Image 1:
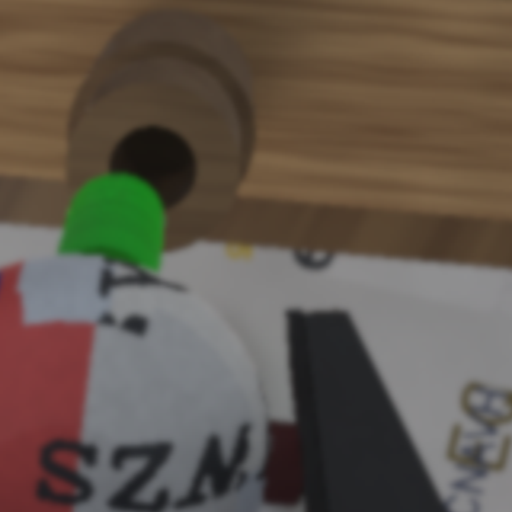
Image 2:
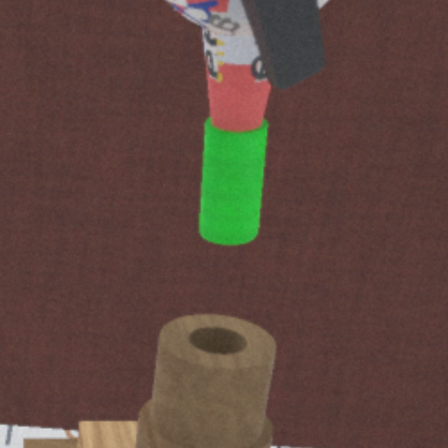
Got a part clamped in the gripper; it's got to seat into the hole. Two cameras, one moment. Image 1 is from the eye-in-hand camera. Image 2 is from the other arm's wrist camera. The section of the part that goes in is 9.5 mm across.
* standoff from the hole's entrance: 18 mm
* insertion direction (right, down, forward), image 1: [0.02, -0.08, 1.00]
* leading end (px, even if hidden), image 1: (116, 218)
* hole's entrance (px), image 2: (217, 340)
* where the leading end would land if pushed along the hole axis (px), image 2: (213, 333)

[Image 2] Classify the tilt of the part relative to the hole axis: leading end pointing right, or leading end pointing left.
right

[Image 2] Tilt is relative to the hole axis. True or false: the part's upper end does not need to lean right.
false

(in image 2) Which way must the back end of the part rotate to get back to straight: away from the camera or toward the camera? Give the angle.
Away from the camera, 3°

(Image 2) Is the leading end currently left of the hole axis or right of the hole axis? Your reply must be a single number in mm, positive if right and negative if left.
-1
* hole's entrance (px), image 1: (152, 168)
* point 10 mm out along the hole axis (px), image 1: (146, 193)
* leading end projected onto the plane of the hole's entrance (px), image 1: (131, 168)

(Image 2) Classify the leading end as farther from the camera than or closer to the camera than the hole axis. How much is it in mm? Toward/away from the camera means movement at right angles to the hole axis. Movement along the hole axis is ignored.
2 mm farther

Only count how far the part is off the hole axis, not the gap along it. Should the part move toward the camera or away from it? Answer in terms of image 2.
toward
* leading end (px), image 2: (228, 232)
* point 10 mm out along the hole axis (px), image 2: (225, 286)

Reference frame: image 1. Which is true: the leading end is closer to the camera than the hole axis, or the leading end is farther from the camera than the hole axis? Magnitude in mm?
1 mm farther

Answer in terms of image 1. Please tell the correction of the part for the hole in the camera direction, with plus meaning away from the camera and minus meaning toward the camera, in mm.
-1 mm
